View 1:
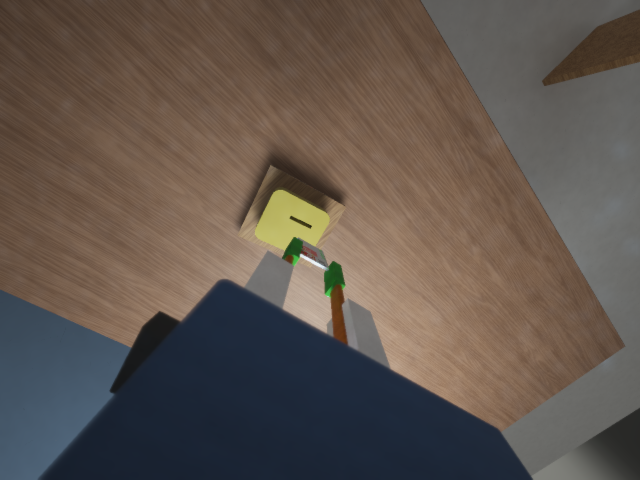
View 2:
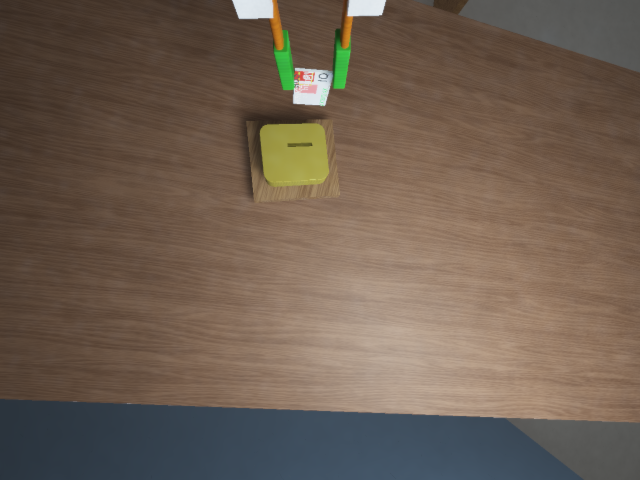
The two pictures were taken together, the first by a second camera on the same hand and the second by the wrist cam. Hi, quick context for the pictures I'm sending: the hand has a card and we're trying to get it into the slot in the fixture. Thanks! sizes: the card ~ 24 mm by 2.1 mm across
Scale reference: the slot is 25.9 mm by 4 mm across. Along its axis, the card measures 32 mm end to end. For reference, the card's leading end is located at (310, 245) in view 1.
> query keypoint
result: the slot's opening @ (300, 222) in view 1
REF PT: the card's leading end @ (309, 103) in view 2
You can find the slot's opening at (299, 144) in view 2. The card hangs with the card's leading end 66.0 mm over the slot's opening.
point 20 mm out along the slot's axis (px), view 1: (302, 228)
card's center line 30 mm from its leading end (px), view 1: (314, 261)
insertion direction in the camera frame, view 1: [-0.14, -0.36, 0.92]
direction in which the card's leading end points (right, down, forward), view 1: [-0.14, -0.35, 0.93]
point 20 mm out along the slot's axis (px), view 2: (301, 135)
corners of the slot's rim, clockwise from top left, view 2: (287, 143), (312, 142), (312, 146), (287, 147)
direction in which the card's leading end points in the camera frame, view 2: [-0.15, 0.03, 0.99]
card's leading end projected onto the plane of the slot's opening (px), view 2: (302, 142)
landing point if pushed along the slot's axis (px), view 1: (304, 222)
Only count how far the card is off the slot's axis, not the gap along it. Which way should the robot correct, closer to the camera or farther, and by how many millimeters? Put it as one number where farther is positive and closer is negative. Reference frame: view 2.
-3 mm
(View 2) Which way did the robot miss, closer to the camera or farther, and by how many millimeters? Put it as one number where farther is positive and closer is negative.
+3 mm
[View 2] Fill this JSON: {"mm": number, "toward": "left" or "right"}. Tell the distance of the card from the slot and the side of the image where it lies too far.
{"mm": 3, "toward": "right"}
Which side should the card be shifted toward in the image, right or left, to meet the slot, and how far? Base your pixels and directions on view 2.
Left, 3 mm
